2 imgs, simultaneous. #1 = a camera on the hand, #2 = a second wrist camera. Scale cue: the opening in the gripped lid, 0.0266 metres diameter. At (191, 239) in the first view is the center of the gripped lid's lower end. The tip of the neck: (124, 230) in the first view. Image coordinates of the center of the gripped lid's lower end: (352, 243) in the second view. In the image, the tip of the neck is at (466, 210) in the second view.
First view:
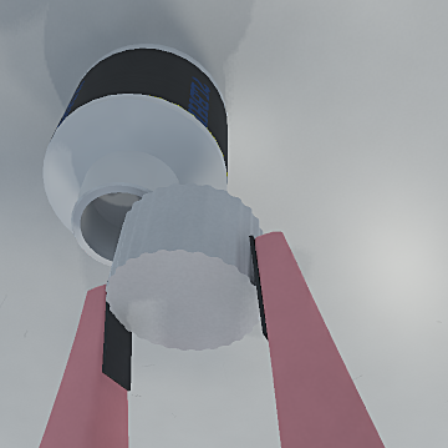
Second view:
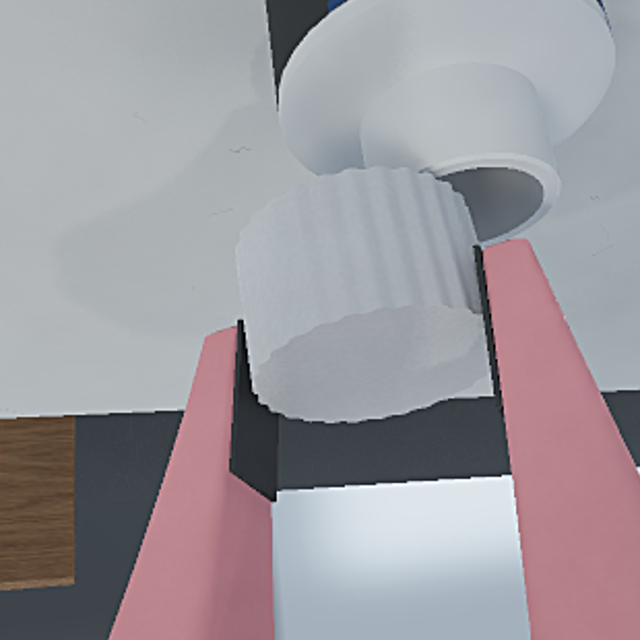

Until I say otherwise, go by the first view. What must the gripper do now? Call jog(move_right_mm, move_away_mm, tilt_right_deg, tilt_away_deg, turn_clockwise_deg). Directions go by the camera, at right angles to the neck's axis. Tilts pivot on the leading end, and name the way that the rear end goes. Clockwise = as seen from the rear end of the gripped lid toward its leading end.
jog(-16.0, 2.8, 2, -6, 0)
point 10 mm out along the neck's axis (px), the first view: (117, 257)
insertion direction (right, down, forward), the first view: [0.11, -0.69, 0.72]
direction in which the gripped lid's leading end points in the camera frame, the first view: [0.15, -0.75, 0.65]
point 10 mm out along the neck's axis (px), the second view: (479, 274)
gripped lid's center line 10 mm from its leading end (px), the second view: (365, 305)
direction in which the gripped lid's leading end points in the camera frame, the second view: [-0.15, -0.87, 0.47]
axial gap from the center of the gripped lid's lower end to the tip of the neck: 3 mm
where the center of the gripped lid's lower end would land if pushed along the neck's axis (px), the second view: (350, 224)
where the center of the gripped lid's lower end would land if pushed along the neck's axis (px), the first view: (192, 231)
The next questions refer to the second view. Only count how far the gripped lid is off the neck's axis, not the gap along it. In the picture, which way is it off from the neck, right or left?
left
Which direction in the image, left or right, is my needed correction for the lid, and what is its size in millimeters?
Right, 16 mm
